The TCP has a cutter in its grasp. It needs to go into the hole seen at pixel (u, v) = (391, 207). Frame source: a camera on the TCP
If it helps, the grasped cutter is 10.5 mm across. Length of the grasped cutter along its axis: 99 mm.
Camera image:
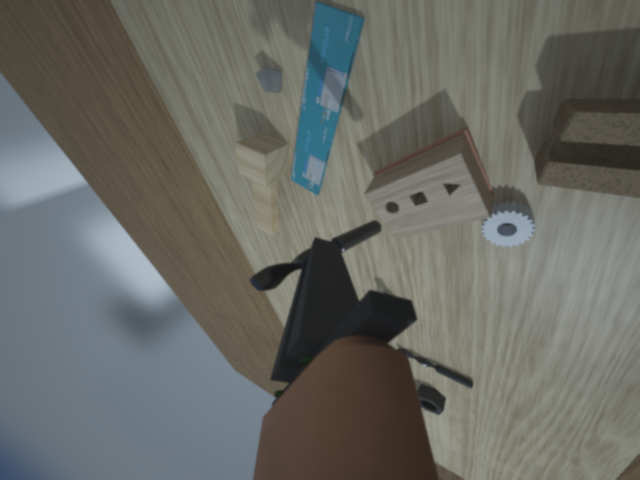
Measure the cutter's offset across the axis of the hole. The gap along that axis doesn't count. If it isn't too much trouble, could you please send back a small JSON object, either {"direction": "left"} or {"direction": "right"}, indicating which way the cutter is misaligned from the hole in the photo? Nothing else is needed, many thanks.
{"direction": "left"}

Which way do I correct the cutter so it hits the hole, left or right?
right

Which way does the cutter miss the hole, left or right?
left

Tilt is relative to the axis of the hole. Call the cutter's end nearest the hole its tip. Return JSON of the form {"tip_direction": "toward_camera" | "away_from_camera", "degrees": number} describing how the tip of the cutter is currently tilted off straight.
{"tip_direction": "away_from_camera", "degrees": 17}

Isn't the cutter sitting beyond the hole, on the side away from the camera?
No

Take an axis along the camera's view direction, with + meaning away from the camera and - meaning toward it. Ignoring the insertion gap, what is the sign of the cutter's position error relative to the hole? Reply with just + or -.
-

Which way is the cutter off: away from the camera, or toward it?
toward

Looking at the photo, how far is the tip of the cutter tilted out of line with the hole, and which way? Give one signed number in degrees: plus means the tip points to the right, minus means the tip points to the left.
21°
